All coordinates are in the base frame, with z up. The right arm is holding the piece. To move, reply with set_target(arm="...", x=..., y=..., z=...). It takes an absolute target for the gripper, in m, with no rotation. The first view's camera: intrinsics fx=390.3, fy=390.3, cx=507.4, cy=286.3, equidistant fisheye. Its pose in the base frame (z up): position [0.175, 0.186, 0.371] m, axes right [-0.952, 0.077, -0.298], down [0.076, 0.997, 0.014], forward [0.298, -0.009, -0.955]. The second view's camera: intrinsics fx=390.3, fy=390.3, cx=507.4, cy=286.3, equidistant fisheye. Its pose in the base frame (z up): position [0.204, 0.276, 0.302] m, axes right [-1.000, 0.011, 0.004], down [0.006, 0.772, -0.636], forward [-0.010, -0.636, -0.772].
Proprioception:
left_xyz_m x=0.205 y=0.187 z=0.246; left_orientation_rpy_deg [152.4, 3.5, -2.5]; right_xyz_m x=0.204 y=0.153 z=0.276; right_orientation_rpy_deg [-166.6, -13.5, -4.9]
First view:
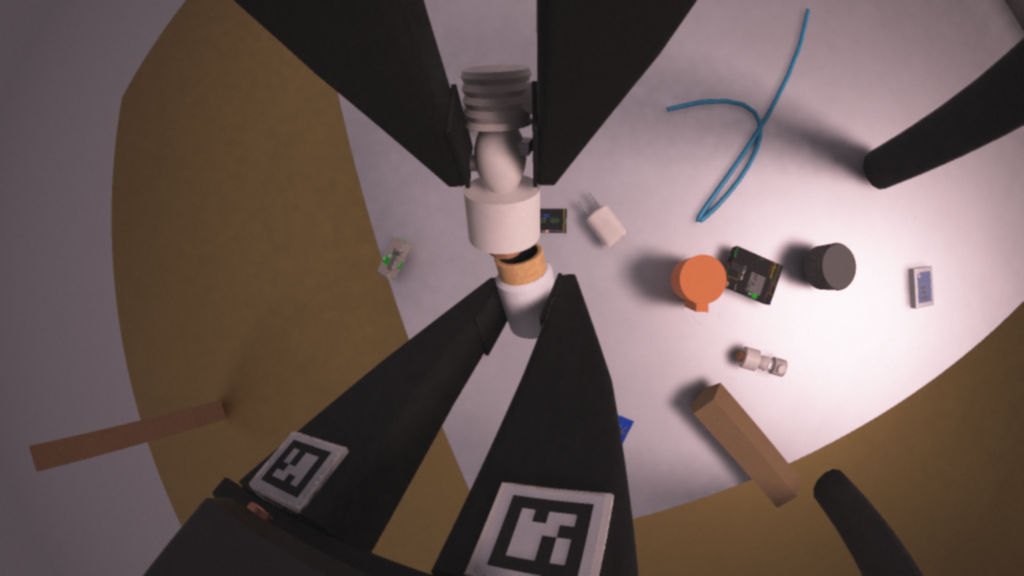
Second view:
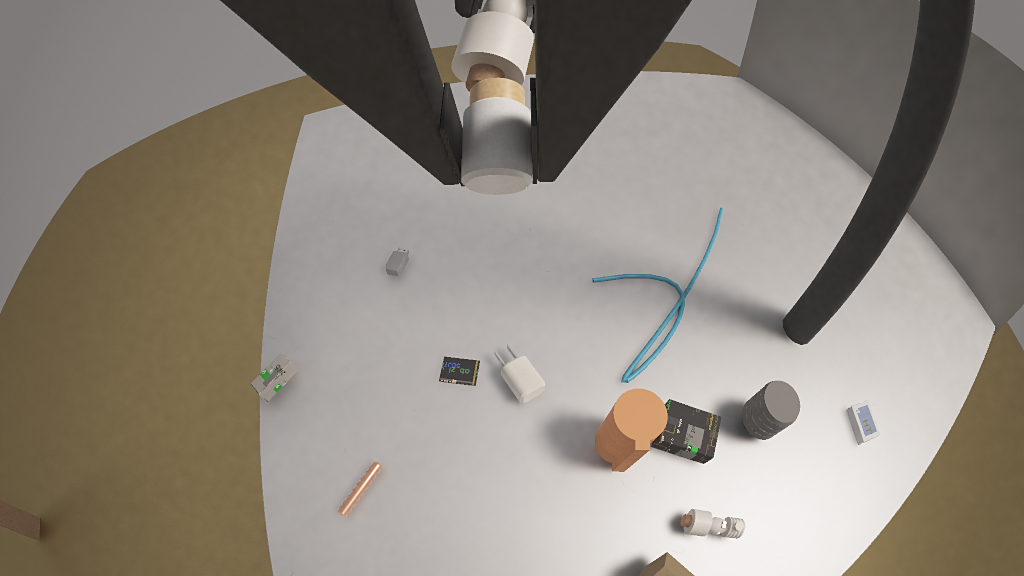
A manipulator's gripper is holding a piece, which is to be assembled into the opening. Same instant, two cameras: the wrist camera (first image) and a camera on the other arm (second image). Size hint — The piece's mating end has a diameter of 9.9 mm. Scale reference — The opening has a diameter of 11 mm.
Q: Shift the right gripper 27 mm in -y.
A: set_target(arm="right", x=0.204, y=0.126, z=0.276)
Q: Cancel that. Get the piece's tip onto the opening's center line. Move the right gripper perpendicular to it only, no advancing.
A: set_target(arm="right", x=0.200, y=0.153, z=0.276)
